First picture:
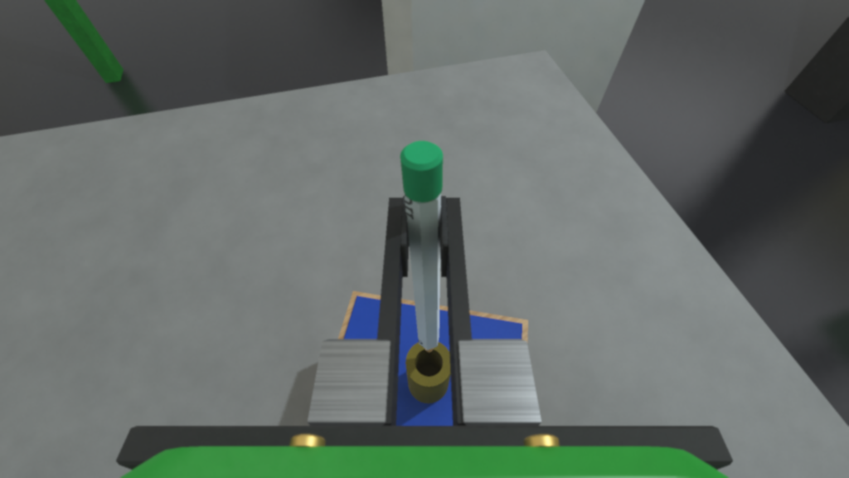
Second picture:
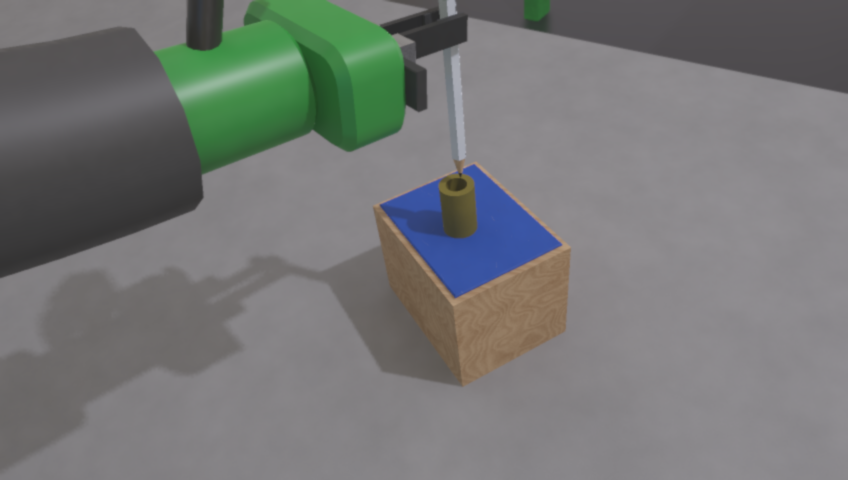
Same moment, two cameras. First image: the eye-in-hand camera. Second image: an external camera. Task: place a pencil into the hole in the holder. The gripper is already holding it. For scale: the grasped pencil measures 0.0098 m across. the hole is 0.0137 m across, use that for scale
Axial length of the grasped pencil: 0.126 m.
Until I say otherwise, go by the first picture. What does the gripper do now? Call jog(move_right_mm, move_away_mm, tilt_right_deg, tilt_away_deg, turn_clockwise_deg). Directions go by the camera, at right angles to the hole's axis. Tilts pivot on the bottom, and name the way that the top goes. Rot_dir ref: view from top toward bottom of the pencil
jog(-0.1, -3.7, 1, -2, 0)
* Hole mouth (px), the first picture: [428, 362]
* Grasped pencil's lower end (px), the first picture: [429, 352]
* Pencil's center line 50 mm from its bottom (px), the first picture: [427, 304]
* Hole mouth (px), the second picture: [456, 184]
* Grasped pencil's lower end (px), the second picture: [460, 176]
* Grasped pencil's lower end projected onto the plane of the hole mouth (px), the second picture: [461, 181]
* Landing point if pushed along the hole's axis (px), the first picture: [429, 354]
